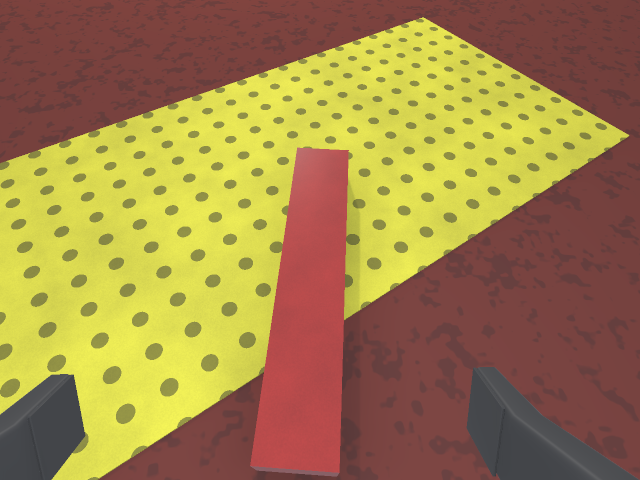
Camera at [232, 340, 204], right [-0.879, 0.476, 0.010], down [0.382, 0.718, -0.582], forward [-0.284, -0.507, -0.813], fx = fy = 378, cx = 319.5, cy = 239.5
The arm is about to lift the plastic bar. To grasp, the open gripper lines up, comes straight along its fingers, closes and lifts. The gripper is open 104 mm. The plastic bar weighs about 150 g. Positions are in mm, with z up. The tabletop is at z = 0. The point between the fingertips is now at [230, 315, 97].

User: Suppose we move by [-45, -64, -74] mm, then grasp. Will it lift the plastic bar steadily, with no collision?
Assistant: Yes.
